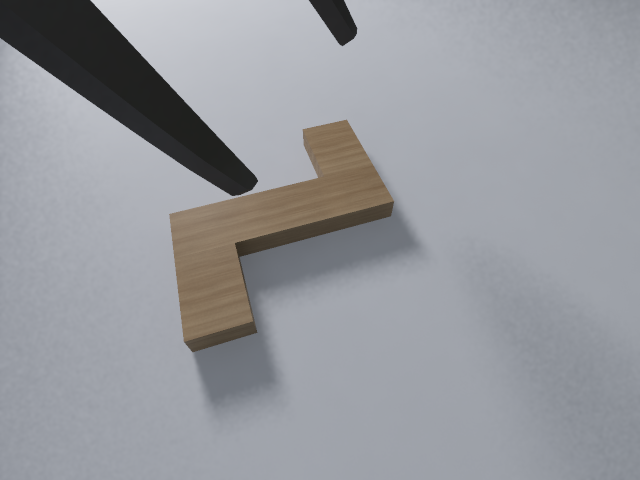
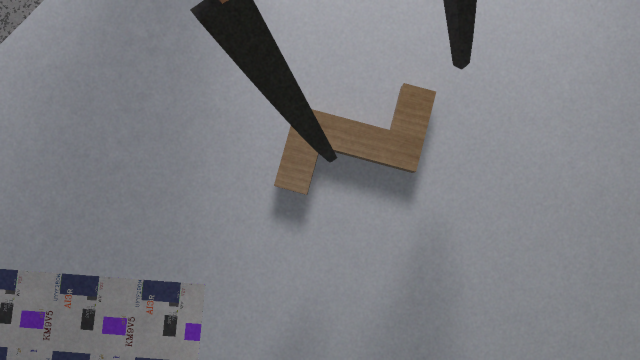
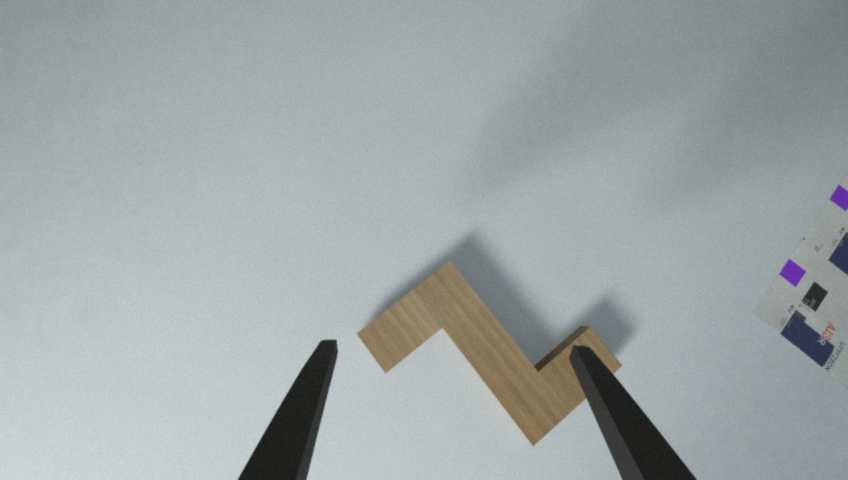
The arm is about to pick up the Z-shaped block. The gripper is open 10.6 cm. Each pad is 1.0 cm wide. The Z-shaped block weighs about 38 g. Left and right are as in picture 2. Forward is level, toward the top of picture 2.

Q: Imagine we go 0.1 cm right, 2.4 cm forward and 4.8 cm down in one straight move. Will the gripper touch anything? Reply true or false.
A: true
